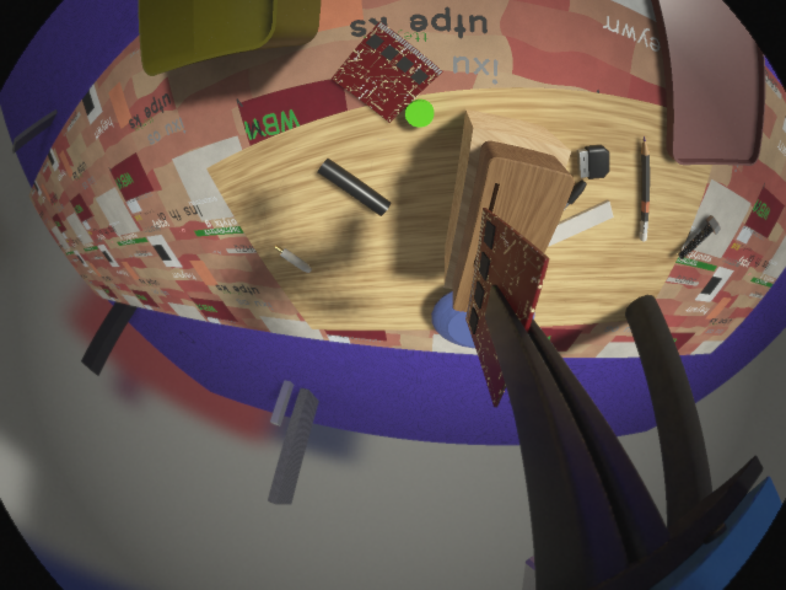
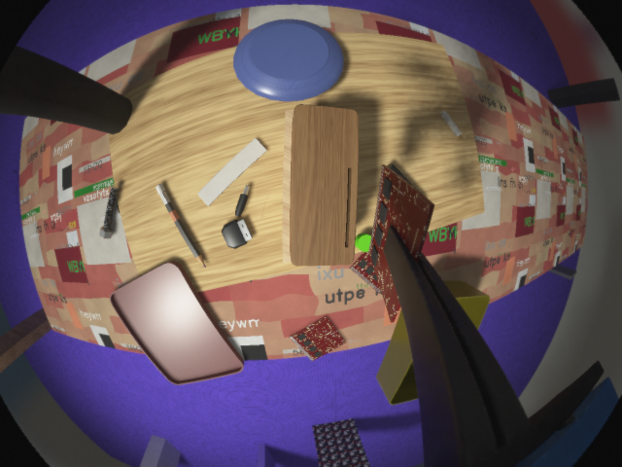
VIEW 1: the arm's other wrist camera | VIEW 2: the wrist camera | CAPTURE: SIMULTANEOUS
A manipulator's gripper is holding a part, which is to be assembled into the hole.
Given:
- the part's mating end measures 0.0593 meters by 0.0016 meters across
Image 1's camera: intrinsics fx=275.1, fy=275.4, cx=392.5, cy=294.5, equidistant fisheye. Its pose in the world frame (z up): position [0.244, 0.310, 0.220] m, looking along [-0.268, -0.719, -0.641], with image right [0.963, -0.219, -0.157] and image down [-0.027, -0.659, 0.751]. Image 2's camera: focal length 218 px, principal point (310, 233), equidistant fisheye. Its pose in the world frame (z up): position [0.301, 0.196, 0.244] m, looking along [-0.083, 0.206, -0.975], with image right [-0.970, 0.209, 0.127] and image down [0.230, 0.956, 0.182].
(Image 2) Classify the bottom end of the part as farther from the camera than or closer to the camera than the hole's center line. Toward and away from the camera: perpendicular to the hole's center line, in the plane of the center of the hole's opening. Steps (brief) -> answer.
Image 2: leading end at (376, 212), hole at (348, 208)
Image 1: leading end at (475, 268), hole at (485, 229)
Let g be the gap along the axis, d the offset away from image 2's camera, and s the offset downward in image 2
s ≈ -1.6 mm
In image 2 it looks 17.3 mm out along the axis: 0.3 g + 0.95 d + 0.02 s = 17.3
In image 1 it looks 17.4 mm out along the axis: 0.58 g - 0.42 d - 0.69 s = 17.4
Solving: g = 33.6 mm, d = 7.6 mm
Answer: Farther
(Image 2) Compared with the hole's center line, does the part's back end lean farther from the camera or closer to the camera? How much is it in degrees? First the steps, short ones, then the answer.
Leading end at (376, 212)
20 mm back along its center line: (385, 227)
If it were straight, that would be at (392, 215)
The difference has a component of 2.1 px closer to the camera
At about 1.64 px/mm, that's 2.1 / 1.64 = 1.3 mm
Its back end leans asin(1.3 / 20) = 4° that way, so its leading end points farther from the camera
Answer: Closer, 4 degrees
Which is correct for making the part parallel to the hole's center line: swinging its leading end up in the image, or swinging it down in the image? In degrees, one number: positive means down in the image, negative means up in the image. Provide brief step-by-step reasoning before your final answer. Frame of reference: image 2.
Leading end at (376, 212)
20 mm back along its center line: (385, 227)
If it were straight, that would be at (392, 215)
The difference has a component of 13.4 px down in the image
At about 1.9 px/mm, that's 13.4 / 1.9 = 7.1 mm
Its back end leans asin(7.1 / 20) = 21° that way, so its leading end points up in the image
Answer: +21
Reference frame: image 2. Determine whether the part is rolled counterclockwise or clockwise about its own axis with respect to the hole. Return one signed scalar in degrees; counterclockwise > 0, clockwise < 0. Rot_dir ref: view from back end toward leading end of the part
+1
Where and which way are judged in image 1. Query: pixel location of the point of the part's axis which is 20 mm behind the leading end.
(487, 287)
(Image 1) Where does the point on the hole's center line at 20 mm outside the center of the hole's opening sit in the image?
(488, 252)
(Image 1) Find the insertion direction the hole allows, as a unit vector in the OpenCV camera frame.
[0.16, -0.75, 0.64]
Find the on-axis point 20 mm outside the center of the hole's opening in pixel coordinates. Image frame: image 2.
(357, 210)
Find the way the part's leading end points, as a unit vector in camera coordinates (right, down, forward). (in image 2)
[0.02, -0.50, 0.87]
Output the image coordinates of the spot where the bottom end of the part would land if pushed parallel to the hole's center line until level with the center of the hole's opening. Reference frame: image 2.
(358, 208)
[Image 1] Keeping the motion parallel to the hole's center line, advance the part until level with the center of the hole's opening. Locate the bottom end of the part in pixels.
(472, 228)
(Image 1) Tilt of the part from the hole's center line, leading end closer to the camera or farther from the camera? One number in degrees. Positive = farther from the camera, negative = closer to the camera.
+17
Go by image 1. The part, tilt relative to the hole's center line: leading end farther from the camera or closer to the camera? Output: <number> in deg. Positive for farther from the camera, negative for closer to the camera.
+17
